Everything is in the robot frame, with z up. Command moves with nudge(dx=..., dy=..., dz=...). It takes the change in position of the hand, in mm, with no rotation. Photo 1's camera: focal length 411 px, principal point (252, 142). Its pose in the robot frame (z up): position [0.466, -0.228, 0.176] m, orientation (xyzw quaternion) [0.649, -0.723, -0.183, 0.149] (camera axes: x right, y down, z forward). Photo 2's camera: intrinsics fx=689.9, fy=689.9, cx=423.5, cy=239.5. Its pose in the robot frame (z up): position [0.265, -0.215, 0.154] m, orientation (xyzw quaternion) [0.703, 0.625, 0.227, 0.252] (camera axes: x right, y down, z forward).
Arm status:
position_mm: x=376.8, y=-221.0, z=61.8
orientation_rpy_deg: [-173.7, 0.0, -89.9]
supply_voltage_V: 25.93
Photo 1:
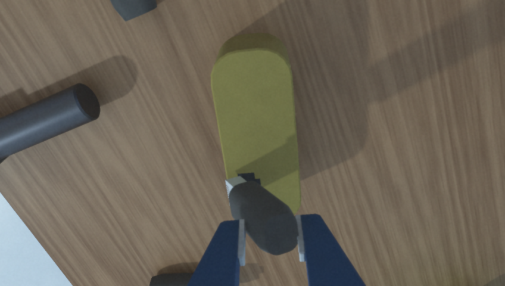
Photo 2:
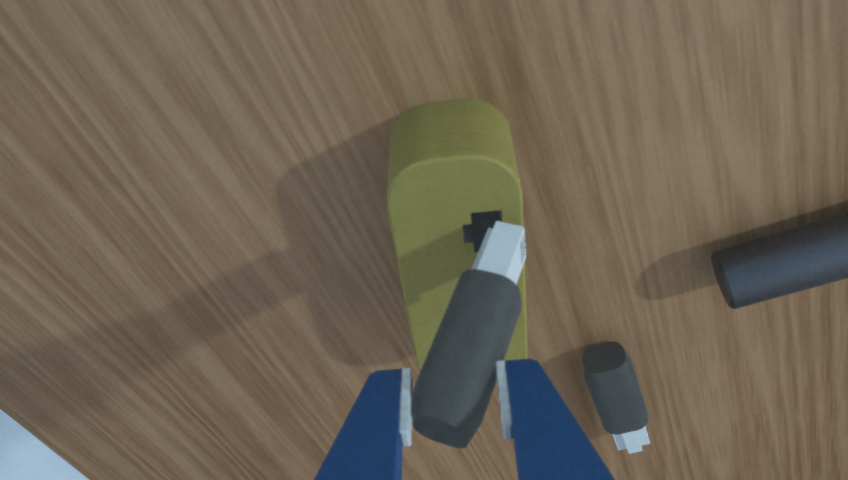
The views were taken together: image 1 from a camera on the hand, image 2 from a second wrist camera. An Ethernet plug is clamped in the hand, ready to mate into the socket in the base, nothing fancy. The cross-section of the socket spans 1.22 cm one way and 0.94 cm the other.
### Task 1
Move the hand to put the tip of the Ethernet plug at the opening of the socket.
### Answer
nudge(dx=0.0, dy=-5.4, dz=-3.3)

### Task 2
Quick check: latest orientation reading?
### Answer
[-173.7, 0.0, -89.9]
